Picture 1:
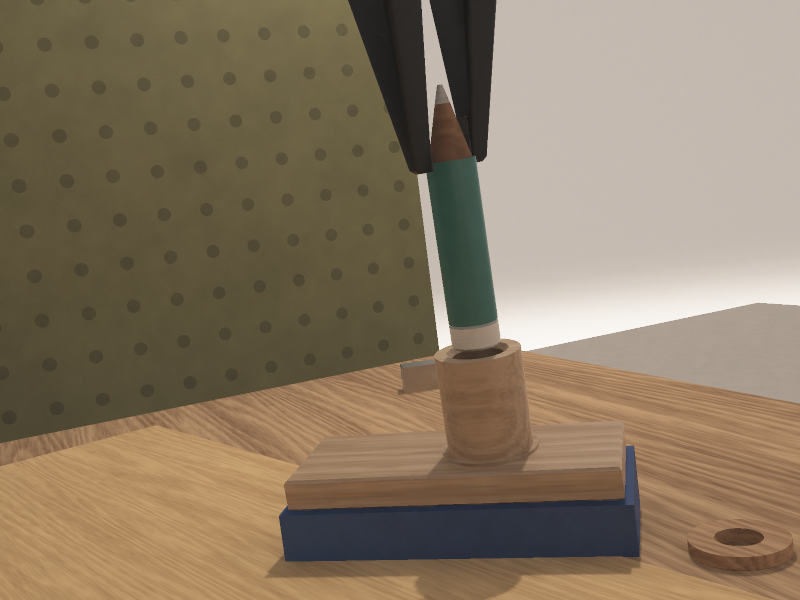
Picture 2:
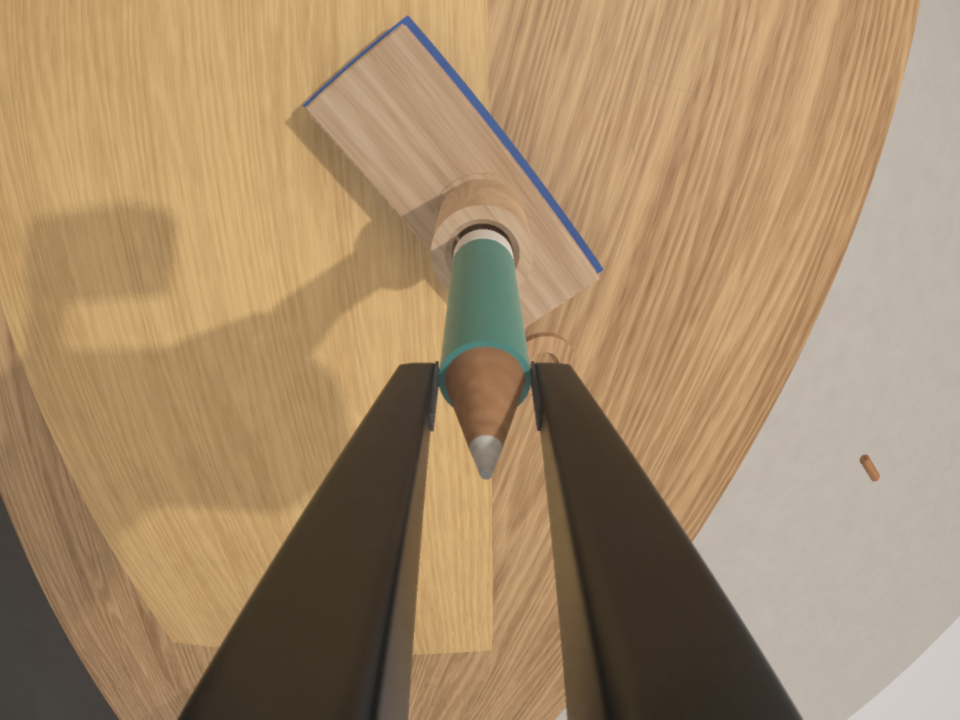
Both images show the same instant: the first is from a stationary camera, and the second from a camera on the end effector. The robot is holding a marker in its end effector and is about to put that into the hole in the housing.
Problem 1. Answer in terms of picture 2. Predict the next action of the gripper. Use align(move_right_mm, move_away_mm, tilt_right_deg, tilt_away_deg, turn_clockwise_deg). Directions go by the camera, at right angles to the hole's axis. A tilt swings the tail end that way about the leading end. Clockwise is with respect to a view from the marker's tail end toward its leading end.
align(-0.2, 0.1, 0, 0, 0)
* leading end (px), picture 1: [476, 345]
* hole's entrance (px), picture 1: [477, 350]
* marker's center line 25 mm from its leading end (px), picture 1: [467, 279]
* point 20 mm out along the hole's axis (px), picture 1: [469, 297]
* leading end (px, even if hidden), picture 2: [483, 256]
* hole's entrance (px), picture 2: [482, 254]
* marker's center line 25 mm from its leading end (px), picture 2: [483, 289]
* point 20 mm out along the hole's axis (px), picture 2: [482, 279]
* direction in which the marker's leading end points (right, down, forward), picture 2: [0.00, -0.52, 0.85]
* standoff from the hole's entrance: 1.9 mm
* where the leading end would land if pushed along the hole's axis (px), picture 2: [483, 254]
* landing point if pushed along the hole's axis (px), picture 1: [477, 350]
